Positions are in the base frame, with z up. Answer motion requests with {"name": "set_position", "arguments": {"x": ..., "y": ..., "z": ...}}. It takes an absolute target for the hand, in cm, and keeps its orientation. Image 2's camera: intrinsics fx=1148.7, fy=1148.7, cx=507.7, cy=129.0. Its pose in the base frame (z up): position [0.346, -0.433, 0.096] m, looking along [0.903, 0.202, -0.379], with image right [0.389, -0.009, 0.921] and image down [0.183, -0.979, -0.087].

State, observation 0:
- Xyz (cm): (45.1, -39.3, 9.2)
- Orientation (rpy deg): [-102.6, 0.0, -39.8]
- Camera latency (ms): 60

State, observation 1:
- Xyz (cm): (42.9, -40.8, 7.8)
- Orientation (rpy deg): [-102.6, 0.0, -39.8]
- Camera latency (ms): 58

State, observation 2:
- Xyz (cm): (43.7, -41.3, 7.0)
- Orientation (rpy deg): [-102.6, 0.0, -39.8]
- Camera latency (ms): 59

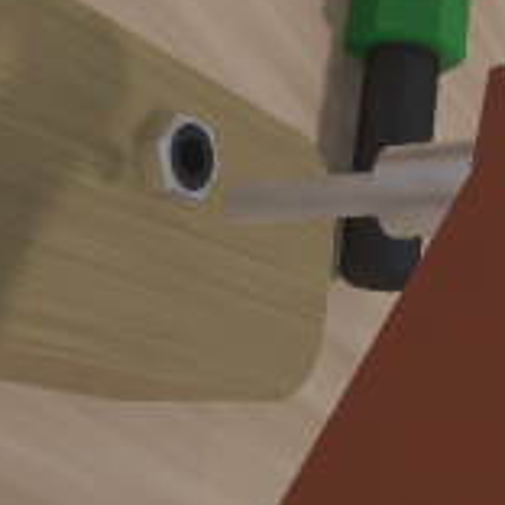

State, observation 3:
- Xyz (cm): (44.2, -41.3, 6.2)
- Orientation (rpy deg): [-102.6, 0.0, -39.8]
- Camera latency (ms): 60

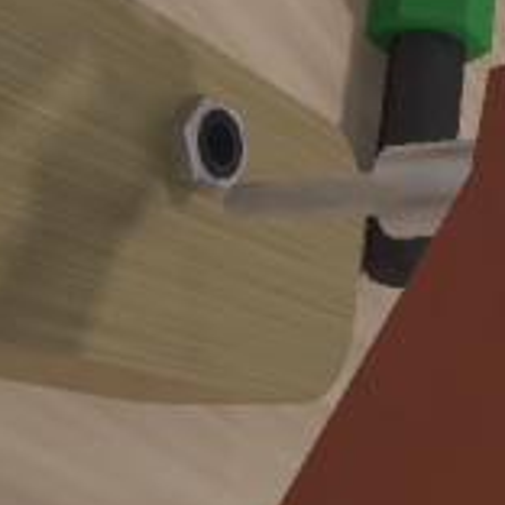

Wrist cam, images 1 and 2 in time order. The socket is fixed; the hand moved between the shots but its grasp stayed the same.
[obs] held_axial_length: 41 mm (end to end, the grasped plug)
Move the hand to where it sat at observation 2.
{"name": "set_position", "arguments": {"x": 43.7, "y": -41.3, "z": 7.0}}
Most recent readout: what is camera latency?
60 ms
